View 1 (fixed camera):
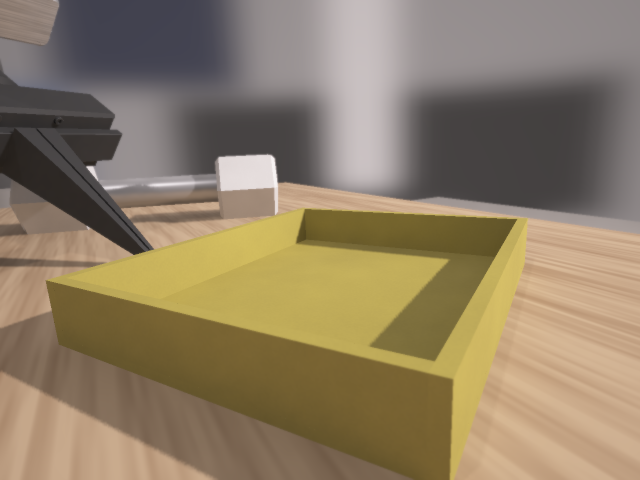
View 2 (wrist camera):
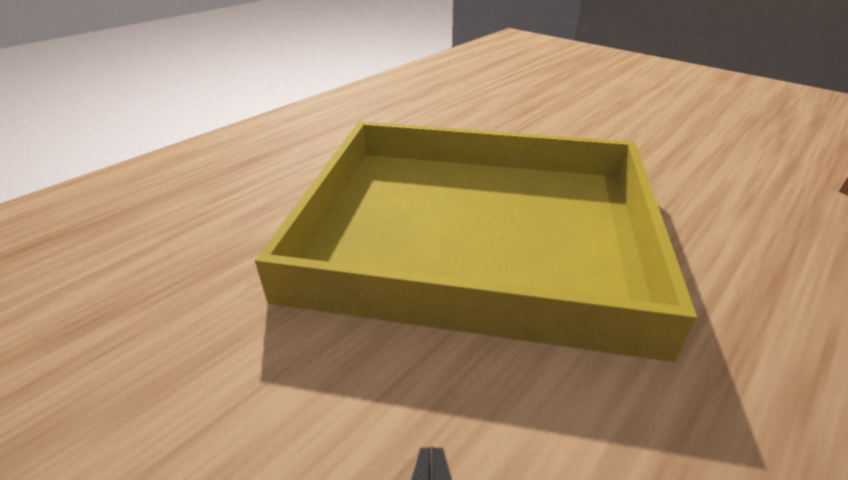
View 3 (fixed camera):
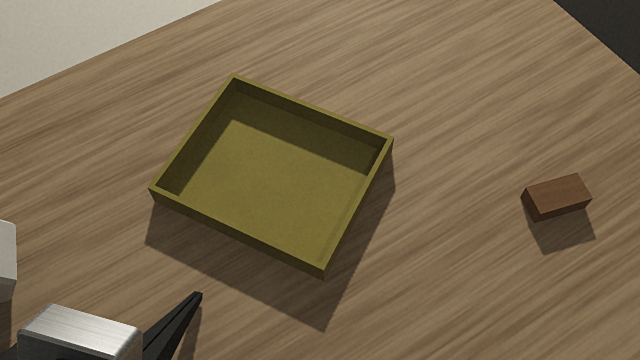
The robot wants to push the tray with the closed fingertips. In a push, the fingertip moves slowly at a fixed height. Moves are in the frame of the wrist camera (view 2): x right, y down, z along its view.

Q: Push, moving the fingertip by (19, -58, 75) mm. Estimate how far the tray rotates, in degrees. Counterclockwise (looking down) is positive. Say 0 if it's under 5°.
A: 0

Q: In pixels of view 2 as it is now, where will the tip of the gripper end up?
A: (473, 239)

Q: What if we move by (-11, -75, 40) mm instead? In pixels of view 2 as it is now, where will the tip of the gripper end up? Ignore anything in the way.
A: (397, 192)
